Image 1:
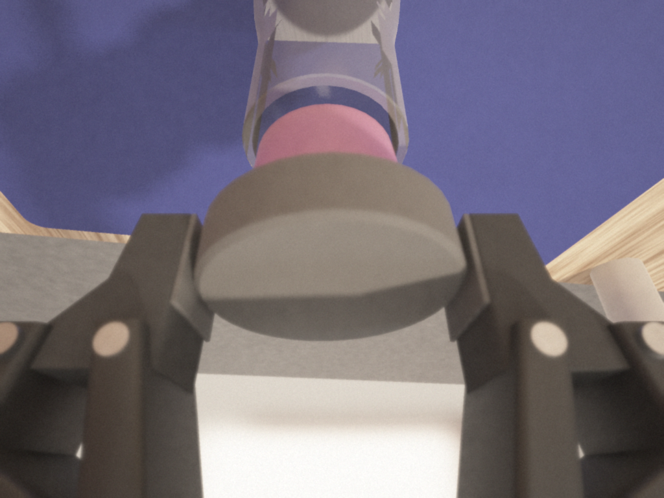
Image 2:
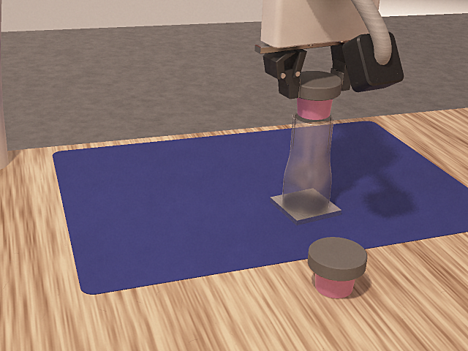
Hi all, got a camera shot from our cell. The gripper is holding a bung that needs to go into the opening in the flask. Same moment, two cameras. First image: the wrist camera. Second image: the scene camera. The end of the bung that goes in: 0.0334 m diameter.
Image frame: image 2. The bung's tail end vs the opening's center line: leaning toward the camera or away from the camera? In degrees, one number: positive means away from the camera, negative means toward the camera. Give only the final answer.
-2
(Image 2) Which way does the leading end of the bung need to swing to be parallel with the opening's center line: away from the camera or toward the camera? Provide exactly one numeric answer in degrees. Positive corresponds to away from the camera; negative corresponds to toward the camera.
-2
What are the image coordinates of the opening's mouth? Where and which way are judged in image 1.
x=325, y=150
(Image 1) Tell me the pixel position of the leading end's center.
x=325, y=162
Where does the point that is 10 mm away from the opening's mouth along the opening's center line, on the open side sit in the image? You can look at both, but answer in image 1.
x=325, y=182
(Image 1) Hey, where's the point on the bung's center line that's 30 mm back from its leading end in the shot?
x=330, y=277
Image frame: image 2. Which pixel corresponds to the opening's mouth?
x=313, y=117
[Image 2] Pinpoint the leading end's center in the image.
x=313, y=113
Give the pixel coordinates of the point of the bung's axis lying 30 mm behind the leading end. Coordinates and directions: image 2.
x=315, y=83
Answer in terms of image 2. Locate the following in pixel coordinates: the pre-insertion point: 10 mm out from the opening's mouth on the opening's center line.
x=314, y=107
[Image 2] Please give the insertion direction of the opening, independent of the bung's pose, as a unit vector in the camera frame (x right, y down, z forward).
[-0.04, 0.90, 0.43]
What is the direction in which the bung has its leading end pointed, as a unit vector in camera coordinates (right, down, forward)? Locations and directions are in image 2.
[-0.02, 0.88, 0.47]
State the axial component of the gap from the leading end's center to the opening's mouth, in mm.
3.9 mm
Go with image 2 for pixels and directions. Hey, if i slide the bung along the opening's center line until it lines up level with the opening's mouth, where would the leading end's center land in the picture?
x=313, y=117
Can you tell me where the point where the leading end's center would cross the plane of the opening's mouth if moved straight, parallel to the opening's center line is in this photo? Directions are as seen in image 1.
x=325, y=149
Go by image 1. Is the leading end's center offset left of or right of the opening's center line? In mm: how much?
0.0 mm
